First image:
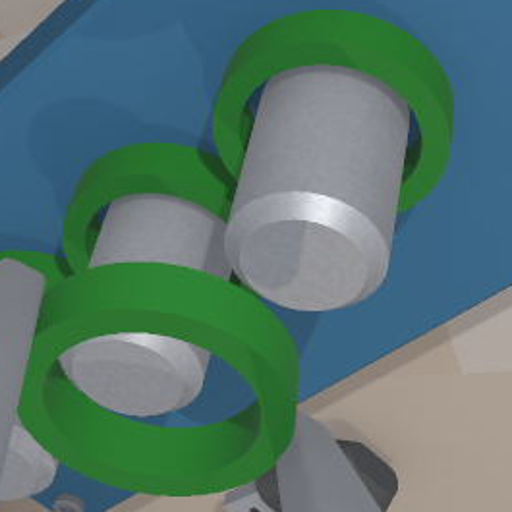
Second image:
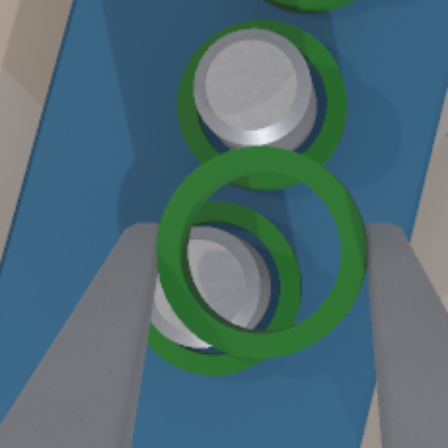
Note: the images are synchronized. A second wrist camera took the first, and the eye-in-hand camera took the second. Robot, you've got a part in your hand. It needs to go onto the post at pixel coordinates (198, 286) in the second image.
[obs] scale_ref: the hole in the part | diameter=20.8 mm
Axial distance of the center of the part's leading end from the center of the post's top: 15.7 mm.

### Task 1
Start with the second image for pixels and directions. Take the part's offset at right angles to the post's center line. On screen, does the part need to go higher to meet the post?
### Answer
No

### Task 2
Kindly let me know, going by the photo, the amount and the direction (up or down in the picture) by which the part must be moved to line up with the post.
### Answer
Down, 4.5 mm

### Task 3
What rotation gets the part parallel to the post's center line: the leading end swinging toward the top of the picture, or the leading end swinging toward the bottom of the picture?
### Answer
Down

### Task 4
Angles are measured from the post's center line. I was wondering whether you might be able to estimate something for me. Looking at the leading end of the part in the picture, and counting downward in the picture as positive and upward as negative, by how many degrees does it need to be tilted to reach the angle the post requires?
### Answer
+2°

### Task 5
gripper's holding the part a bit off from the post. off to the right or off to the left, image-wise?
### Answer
to the right

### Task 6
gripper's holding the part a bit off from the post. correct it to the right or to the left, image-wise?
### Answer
to the left
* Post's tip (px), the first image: [302, 266]
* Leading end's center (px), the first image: [161, 358]
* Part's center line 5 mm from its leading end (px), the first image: [153, 398]
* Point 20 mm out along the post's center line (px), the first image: [271, 416]
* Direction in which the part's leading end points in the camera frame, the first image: [0.15, -0.67, 0.73]
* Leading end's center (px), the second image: [265, 251]
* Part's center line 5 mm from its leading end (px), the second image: [261, 251]
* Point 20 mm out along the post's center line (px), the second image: [181, 285]
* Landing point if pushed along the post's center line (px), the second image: [273, 254]
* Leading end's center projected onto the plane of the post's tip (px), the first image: [193, 246]

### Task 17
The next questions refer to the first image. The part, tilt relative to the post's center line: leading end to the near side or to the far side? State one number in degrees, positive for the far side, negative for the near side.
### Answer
1
